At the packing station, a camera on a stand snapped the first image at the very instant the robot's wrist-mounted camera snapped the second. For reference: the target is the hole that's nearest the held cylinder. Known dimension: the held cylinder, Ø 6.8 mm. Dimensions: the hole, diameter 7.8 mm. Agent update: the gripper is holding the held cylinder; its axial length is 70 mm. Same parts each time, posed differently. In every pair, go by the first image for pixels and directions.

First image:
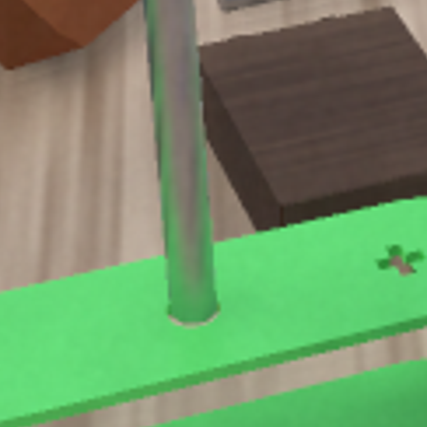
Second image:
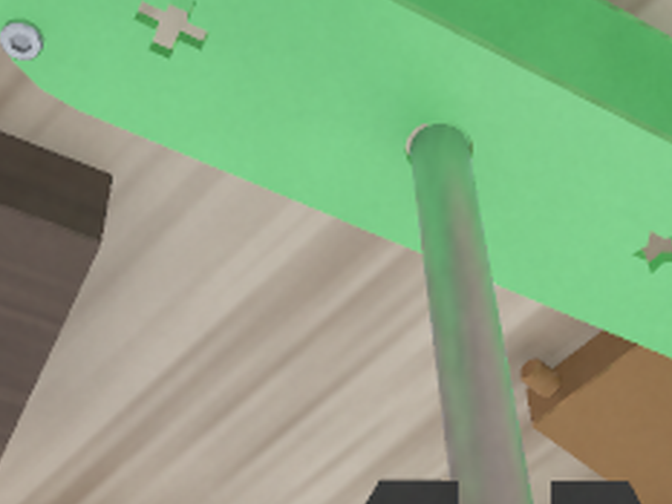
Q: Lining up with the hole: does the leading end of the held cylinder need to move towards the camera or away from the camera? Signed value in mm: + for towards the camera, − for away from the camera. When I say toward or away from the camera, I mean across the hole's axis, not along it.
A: -0.1
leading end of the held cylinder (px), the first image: (193, 308)
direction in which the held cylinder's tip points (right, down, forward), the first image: [-0.03, 0.81, 0.59]

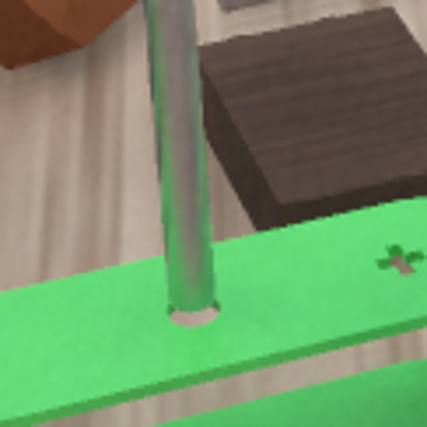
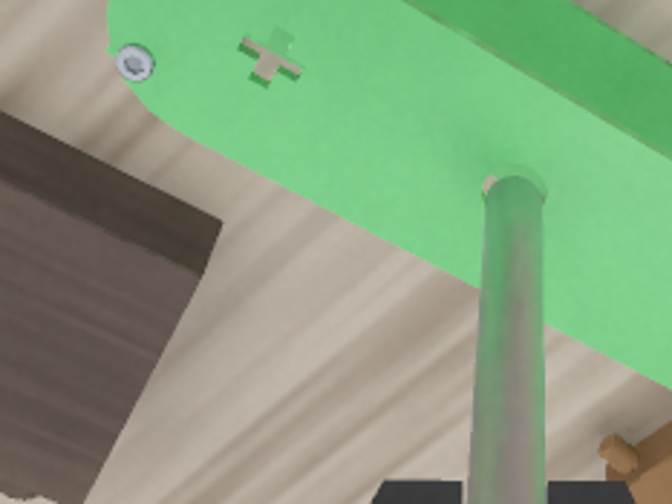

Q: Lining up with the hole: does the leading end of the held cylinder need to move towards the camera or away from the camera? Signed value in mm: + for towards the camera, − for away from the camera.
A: 0.0
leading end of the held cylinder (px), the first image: (192, 297)
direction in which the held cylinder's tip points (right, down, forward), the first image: [-0.03, 0.81, 0.58]

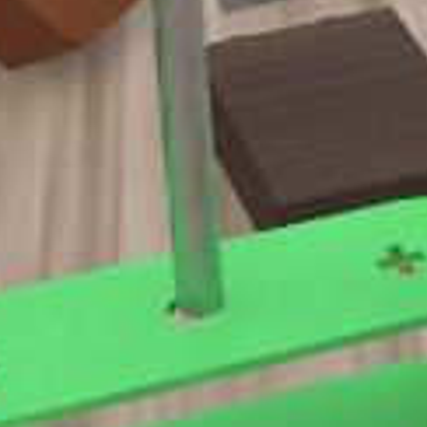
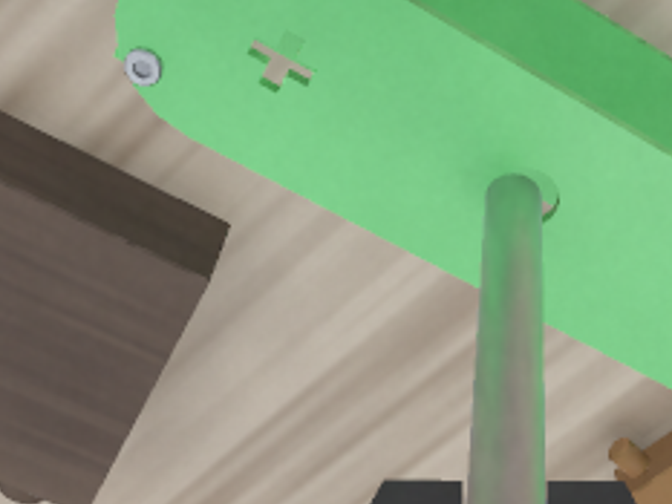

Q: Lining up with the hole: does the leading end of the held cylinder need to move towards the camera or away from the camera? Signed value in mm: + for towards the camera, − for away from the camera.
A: 1.2
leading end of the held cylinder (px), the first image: (200, 302)
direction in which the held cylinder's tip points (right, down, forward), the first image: [-0.03, 0.81, 0.59]
